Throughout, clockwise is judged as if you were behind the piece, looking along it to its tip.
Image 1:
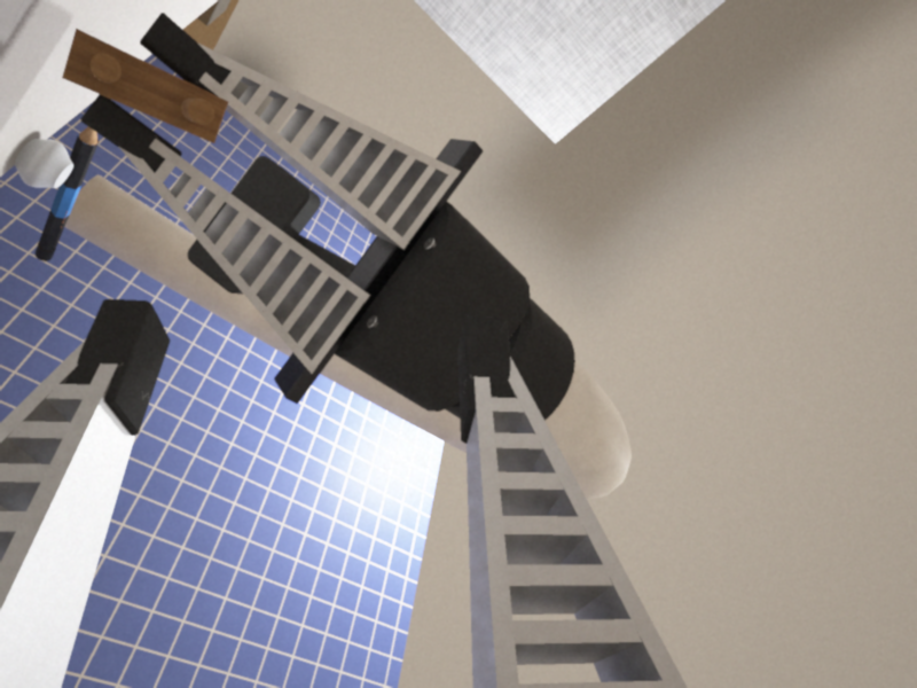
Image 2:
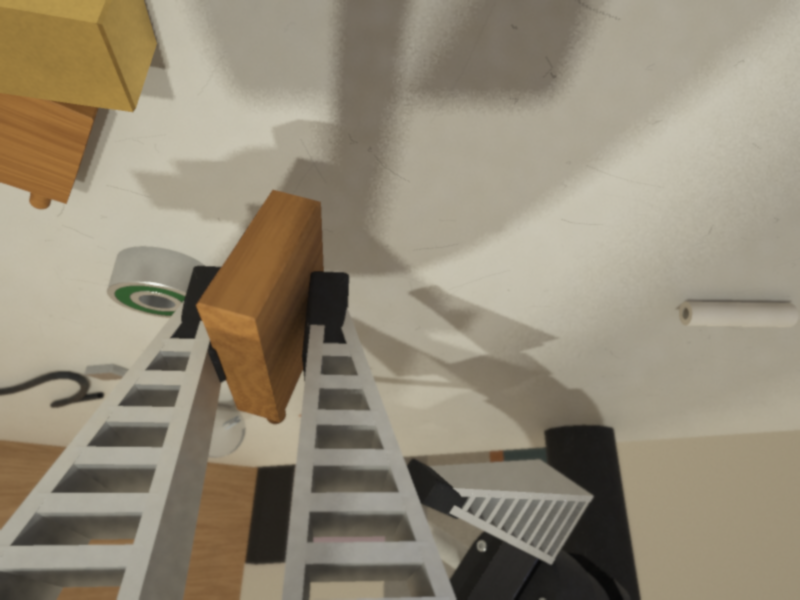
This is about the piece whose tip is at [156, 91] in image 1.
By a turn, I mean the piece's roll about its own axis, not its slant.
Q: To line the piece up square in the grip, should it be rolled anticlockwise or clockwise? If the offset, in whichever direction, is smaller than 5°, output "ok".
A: anticlockwise
